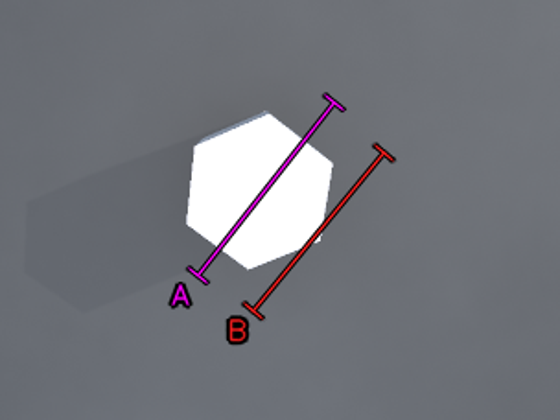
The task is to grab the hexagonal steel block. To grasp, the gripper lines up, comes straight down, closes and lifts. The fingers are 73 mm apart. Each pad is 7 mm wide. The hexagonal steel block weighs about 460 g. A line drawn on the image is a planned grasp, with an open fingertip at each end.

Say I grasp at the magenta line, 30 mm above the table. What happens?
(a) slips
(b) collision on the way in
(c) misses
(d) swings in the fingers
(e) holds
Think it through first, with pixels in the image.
Open fingertips: [198, 275] and [334, 102]
Way in: clear.
The fingers overlap it by 4 mm from their tips.
Width at the pads: 44 mm
Once gripped, the pads press on it head-on.
Weight: about 460 g
Center of mass: [257, 186], 1 mm horizontally from the middle of where it's gripped
The pads can hold that.
Answer: e
